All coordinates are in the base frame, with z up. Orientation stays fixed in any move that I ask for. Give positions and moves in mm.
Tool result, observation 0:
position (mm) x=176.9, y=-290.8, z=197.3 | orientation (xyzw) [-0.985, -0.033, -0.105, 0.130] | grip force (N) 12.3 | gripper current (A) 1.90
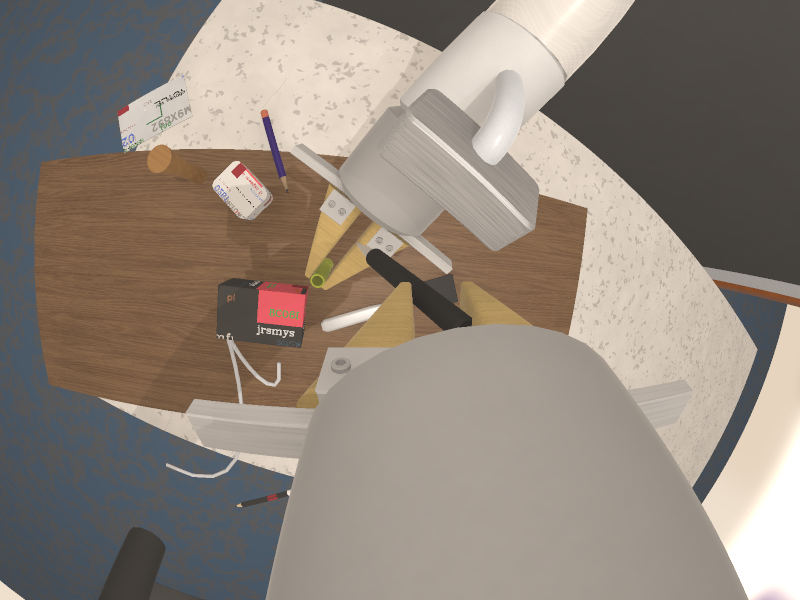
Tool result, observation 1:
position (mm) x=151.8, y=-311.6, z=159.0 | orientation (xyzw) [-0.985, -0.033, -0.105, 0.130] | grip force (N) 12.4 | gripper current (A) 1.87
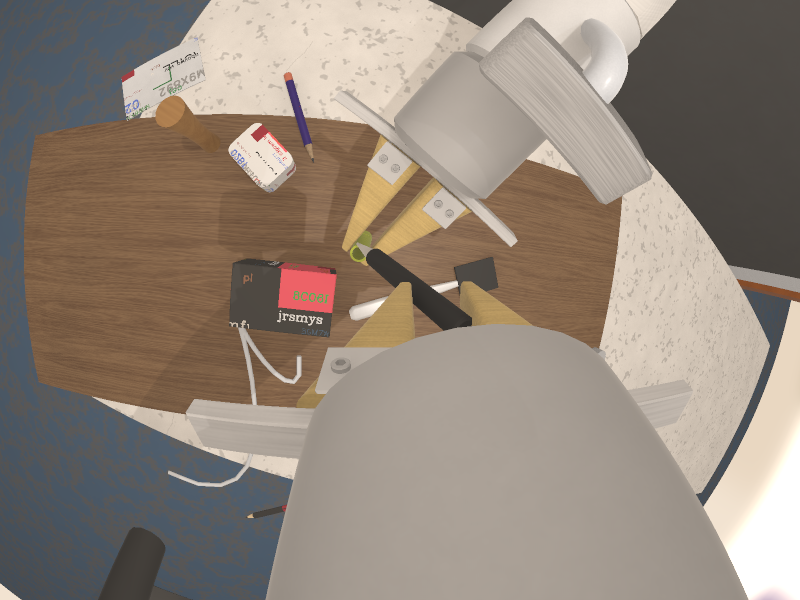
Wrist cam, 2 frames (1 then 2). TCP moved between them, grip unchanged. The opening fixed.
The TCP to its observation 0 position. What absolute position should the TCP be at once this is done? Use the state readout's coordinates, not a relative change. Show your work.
Now at x=151.8, y=-311.6, z=159.0
Move by x=25.1, y=20.8, z=38.3
x: 151.8 + 25.1 = 176.9
y: -311.6 + 20.8 = -290.8
z: 159.0 + 38.3 = 197.3
So: x=176.9, y=-290.8, z=197.3
